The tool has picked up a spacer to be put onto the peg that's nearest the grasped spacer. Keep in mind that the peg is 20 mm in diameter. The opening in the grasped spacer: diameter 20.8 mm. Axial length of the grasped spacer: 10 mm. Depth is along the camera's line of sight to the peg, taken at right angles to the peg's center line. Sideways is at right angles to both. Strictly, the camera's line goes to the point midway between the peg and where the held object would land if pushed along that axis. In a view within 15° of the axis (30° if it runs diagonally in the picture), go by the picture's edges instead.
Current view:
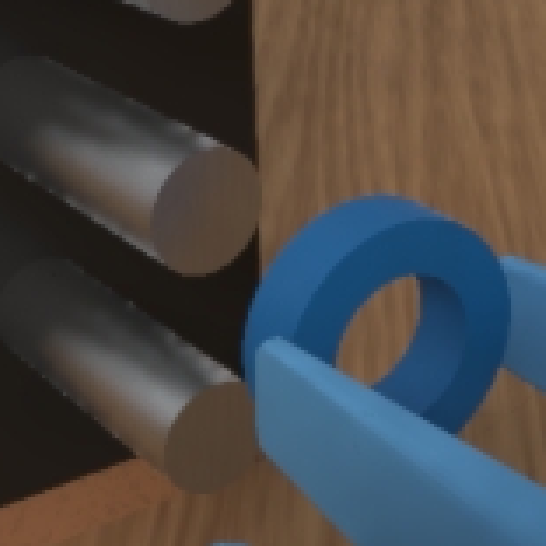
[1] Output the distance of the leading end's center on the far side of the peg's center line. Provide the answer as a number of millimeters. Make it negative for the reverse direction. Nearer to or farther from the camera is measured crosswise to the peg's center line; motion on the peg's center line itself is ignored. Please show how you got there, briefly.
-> Leading end at (357, 322), peg at (208, 211)
Gap along the axis ≈ 34.8 mm
Pushed straight on, it lands at (210, 236)
Its miss has a component of 14.4 px away from the camera
Scale that way ≈ 5.13 px/mm
Offset = 14.4 / 5.13 = 2.8 mm
So: +2.8

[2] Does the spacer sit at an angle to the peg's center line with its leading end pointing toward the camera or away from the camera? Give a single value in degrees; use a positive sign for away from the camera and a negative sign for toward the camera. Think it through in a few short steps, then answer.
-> If it were straight, the spacer would be seen about 47° from end-on
It's seen about 42° from end-on
Its back end leans 47 - 42 = 5° toward the camera, so its leading end points away from the camera
So: +5

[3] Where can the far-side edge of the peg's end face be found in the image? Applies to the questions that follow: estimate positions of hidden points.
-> (251, 237)
